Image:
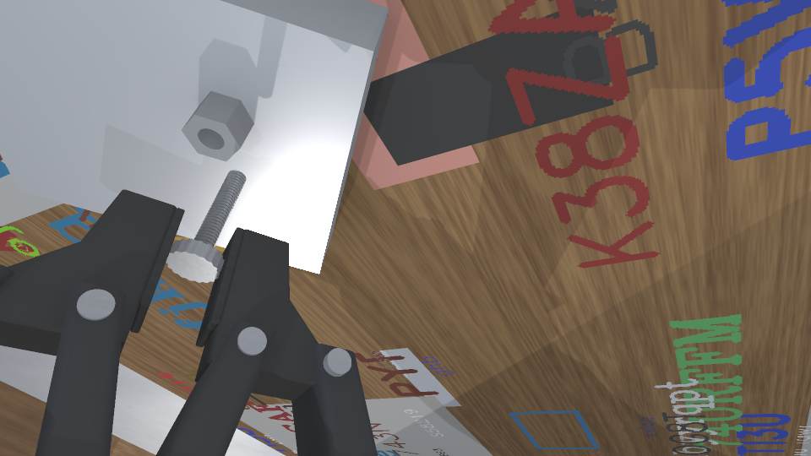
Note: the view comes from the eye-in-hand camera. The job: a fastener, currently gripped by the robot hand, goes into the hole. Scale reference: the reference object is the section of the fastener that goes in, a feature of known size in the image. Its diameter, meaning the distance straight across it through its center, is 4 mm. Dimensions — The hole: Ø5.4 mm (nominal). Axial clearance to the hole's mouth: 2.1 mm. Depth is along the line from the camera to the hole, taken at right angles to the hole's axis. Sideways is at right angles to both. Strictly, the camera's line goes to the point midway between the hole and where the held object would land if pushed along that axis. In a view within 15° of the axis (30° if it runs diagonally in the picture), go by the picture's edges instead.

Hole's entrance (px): (211, 139)
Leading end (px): (237, 176)
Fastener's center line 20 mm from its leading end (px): (200, 250)
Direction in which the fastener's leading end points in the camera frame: [0.12, -0.76, 0.65]
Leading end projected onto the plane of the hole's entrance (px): (241, 169)
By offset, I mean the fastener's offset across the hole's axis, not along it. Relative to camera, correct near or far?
Near
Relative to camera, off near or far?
Far
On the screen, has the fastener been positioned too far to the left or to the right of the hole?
It has been positioned too far to the right.
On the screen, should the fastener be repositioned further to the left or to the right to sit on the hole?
It should be repositioned further to the left.
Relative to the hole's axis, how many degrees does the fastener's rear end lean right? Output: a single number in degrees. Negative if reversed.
1.5
